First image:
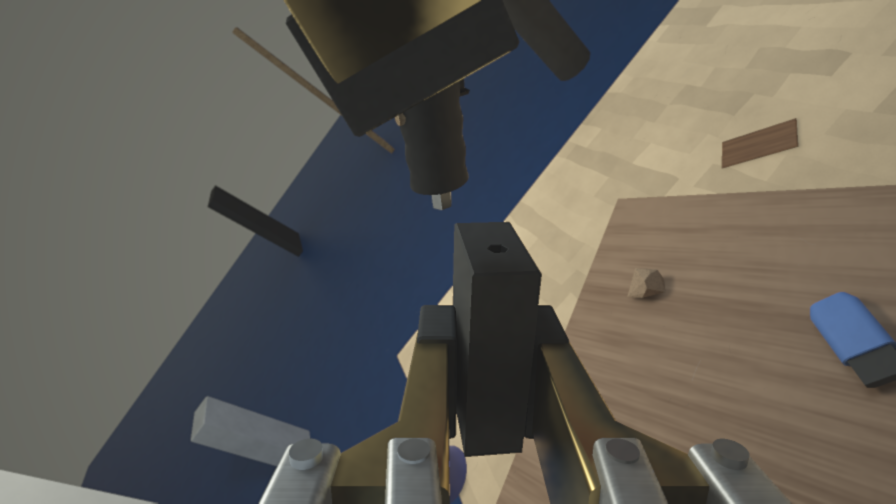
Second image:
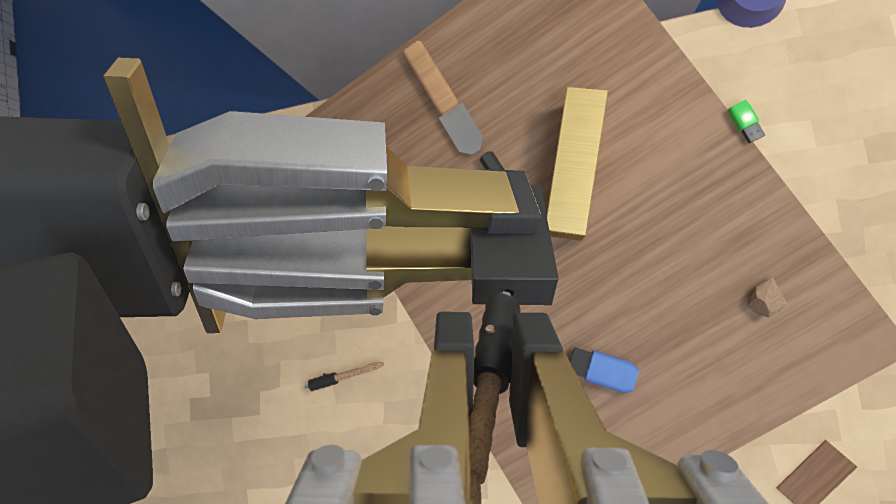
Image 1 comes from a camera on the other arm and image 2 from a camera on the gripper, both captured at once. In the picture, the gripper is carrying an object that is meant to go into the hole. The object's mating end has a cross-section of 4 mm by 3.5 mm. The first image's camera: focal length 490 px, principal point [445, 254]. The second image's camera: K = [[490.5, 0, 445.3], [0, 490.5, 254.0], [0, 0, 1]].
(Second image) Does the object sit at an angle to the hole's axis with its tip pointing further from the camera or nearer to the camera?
Further
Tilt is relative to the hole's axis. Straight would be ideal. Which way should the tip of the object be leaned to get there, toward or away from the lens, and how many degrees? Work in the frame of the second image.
Toward the lens, 10.2°
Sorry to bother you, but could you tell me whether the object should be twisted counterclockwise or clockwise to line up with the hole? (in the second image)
Clockwise
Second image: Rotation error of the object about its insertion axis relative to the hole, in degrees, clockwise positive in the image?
-20.8
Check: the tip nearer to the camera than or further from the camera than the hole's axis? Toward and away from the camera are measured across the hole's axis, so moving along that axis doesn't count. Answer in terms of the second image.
Nearer
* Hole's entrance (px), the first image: [498, 248]
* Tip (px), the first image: [442, 204]
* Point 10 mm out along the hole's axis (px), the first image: [501, 203]
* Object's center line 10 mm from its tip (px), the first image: [436, 157]
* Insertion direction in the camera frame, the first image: [-0.01, 0.90, 0.43]
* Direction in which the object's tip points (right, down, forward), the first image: [0.11, 0.78, 0.61]
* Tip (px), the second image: [505, 296]
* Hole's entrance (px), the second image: [507, 293]
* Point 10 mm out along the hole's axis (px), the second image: [509, 318]
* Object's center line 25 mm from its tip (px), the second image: [493, 362]
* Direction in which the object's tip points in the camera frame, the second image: [0.21, -0.59, 0.78]
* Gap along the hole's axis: 10.9 mm
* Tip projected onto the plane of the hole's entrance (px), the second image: [502, 268]
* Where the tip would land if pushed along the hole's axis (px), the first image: [442, 255]
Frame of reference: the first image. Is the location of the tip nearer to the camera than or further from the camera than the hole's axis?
Nearer
